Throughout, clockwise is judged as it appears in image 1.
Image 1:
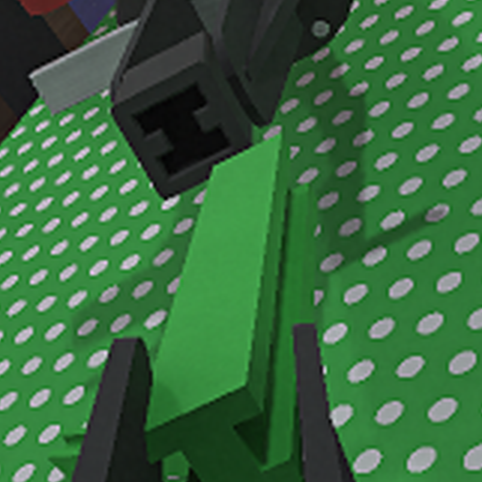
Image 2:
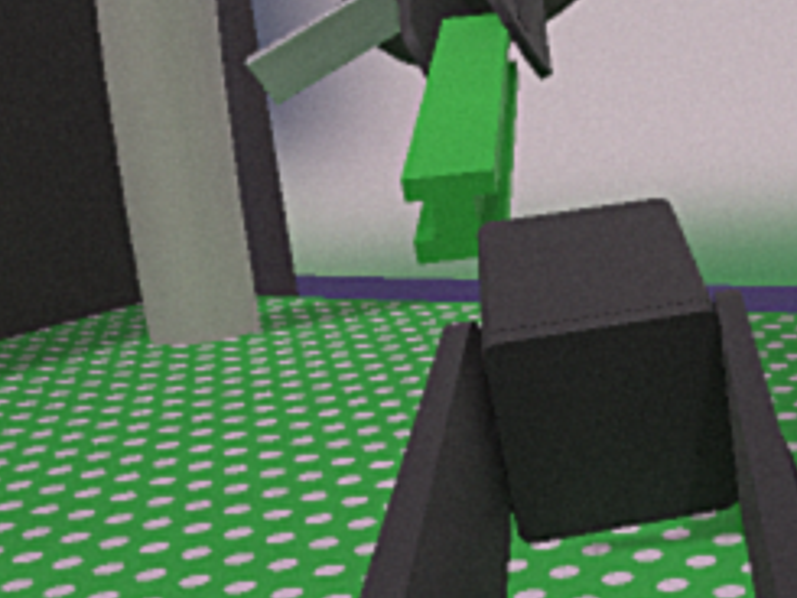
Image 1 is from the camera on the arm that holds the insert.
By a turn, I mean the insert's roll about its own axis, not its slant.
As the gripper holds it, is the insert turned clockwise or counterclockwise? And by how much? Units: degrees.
24° counterclockwise
